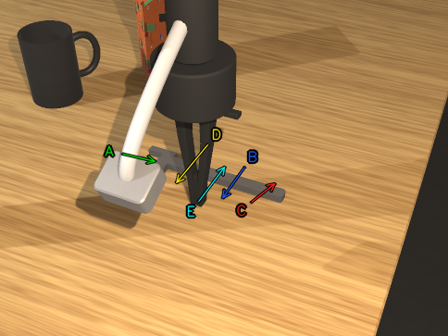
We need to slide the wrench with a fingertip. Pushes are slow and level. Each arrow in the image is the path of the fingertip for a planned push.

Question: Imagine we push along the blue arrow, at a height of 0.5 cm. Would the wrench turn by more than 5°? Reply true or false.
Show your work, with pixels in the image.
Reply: The push goes from (244, 167) to (222, 197).
In the image, it goes mostly down.
The center of mass is at (205, 173).
The push's line passes right of the center of mass.
Pushing down, right of the center of mass, turns it clockwise.
Answer: true
